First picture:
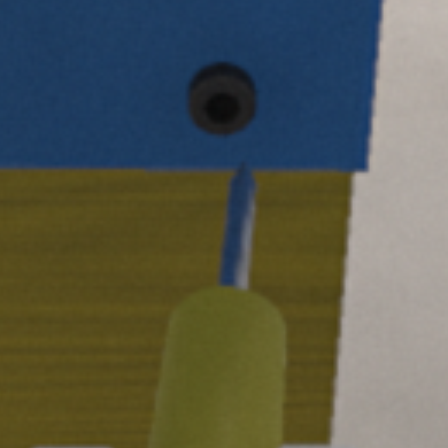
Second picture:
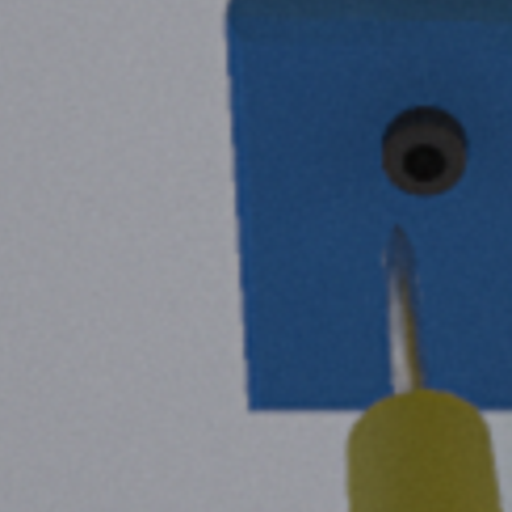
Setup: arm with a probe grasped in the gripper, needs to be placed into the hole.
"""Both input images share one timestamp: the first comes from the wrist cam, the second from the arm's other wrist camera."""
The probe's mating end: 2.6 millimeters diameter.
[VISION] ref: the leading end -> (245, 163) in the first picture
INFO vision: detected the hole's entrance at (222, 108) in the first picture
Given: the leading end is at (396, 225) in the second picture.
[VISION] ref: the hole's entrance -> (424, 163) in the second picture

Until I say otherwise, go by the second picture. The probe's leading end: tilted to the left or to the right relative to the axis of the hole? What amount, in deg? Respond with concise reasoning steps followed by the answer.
Leading end at (396, 225)
30 mm back along its center line: (423, 491)
If it were straight, that would be at (381, 491)
The difference has a component of 41.8 px to the right
At about 15.69 px/mm, that's 41.8 / 15.69 = 2.7 mm
Its tail end leans asin(2.7 / 30) = 5° that way, so its leading end points to the left
=> 5° left
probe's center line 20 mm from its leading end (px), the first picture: (231, 289)
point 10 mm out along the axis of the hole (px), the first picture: (224, 160)
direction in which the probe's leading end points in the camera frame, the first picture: [0.03, -0.48, 0.88]
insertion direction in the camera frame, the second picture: [-0.06, -0.52, 0.85]
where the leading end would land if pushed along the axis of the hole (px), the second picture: (399, 159)
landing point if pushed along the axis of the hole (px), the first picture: (242, 111)
